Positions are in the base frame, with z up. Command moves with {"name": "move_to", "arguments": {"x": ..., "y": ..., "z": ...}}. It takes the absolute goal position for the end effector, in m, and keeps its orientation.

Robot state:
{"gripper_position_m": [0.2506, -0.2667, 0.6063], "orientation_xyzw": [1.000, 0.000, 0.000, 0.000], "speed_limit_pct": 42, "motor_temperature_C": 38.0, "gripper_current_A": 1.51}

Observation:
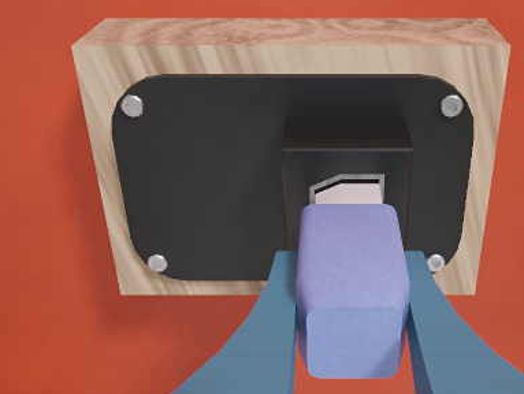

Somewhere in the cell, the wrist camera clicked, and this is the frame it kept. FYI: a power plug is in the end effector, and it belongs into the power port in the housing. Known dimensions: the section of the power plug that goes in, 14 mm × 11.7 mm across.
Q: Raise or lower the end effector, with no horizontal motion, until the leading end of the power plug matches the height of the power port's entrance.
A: {"name": "move_to", "arguments": {"x": 0.2506, "y": -0.2667, "z": 0.6048}}
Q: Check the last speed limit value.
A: 42%
